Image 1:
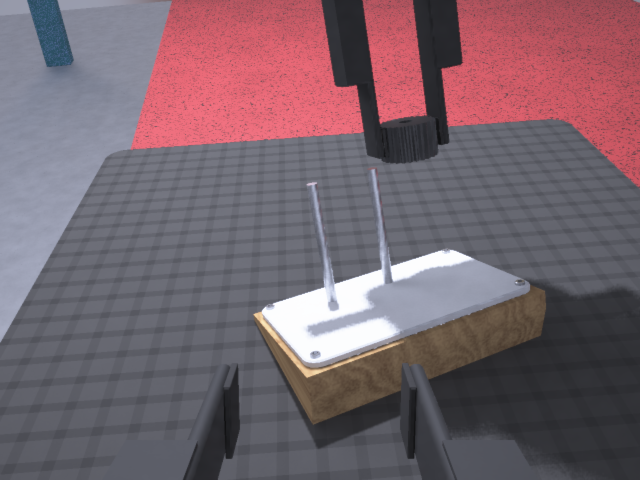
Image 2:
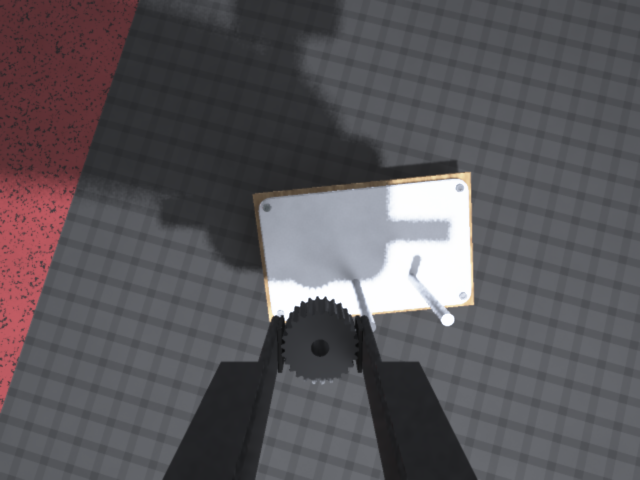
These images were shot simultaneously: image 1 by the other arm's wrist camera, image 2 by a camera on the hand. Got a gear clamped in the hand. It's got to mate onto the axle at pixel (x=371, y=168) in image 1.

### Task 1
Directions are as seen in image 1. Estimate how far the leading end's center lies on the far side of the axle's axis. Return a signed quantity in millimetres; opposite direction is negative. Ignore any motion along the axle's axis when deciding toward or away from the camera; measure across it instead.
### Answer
8.1
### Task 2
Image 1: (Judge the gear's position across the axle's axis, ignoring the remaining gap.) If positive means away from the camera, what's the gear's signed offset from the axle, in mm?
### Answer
+8.1 mm
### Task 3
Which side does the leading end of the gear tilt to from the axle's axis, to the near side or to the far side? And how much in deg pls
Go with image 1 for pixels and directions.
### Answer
1.5° to the far side
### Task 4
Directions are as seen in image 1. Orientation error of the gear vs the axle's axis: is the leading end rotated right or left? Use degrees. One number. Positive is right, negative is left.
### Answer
-0.4
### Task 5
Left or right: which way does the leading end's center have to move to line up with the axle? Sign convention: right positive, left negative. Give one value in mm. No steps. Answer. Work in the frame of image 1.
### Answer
-20.6
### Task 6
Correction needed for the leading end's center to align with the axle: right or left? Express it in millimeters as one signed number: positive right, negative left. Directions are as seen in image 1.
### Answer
-20.6
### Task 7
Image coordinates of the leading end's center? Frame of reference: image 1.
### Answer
[409, 156]
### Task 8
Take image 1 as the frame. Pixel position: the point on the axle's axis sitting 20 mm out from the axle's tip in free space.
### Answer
[366, 130]
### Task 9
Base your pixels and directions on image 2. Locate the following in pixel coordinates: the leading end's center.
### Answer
[319, 329]
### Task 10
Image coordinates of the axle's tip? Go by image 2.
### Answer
[369, 327]
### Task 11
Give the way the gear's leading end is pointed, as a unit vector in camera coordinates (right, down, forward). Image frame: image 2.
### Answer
[0.00, -0.16, 0.99]
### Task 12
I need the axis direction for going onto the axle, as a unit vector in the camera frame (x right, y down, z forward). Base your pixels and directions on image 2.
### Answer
[0.00, -0.19, 0.98]
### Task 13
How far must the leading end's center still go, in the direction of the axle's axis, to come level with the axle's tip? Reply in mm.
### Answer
1.9 mm
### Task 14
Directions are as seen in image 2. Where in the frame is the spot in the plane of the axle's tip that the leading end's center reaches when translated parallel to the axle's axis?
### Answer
[319, 327]
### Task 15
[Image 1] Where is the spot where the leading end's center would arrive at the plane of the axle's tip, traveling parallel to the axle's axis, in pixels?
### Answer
[410, 159]
